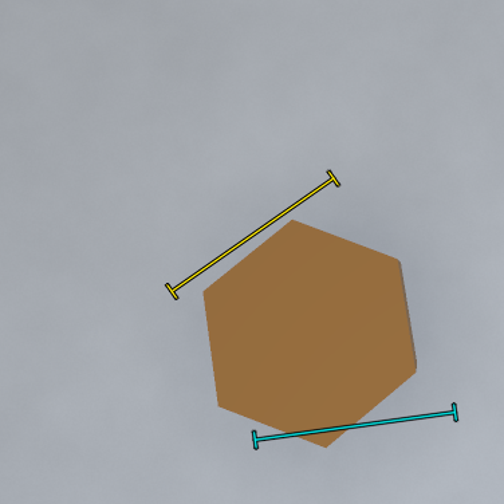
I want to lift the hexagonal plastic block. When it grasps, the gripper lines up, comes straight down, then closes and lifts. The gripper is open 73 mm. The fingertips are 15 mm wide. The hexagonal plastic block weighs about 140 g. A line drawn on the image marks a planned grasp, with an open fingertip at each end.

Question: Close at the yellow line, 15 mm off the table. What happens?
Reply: It slips out as the fingers close.
